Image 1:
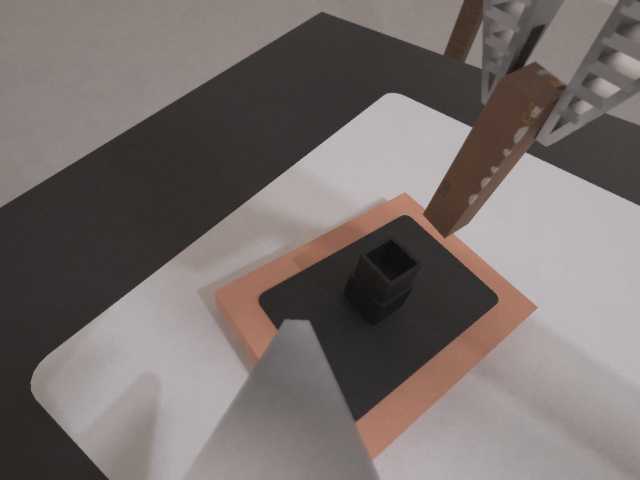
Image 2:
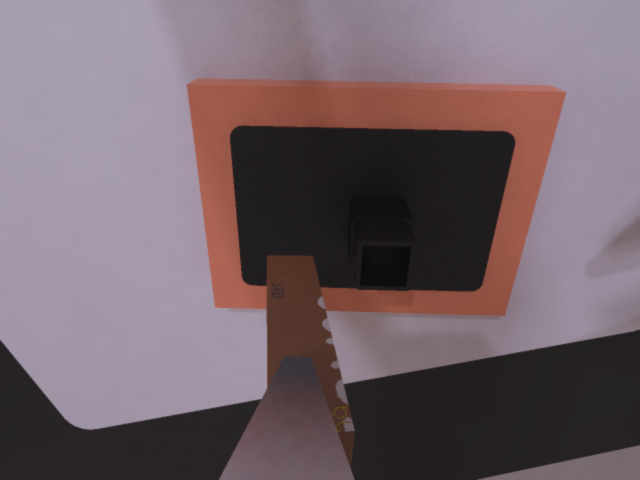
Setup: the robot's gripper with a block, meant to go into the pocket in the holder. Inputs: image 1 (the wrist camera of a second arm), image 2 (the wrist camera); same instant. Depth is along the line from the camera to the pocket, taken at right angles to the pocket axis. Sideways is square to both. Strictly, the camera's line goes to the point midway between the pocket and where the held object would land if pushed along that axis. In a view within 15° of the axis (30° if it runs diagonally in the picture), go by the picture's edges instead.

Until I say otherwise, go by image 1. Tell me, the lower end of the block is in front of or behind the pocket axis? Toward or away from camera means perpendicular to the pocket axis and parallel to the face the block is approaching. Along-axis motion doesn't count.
behind

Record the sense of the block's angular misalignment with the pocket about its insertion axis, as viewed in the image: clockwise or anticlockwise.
clockwise

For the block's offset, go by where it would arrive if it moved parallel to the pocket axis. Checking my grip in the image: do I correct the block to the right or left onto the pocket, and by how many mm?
Left, 15.0 mm

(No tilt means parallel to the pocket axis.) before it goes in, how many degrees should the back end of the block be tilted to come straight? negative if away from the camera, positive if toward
-10°

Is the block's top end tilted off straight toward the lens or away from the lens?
Toward the lens, 10 degrees.
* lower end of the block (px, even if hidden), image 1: (445, 219)
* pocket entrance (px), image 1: (391, 259)
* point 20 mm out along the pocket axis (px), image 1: (402, 234)
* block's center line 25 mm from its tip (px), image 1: (463, 192)
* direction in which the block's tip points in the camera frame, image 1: [-0.06, 0.48, 0.88]
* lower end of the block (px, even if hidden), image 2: (289, 275)
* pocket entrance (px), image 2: (384, 266)
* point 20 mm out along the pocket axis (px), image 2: (390, 295)
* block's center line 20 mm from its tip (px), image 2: (292, 301)
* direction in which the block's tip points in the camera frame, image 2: [-0.11, -0.39, 0.92]
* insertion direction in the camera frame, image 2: [0.03, -0.48, 0.88]
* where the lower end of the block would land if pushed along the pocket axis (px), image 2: (291, 264)
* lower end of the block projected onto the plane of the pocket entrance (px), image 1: (439, 229)
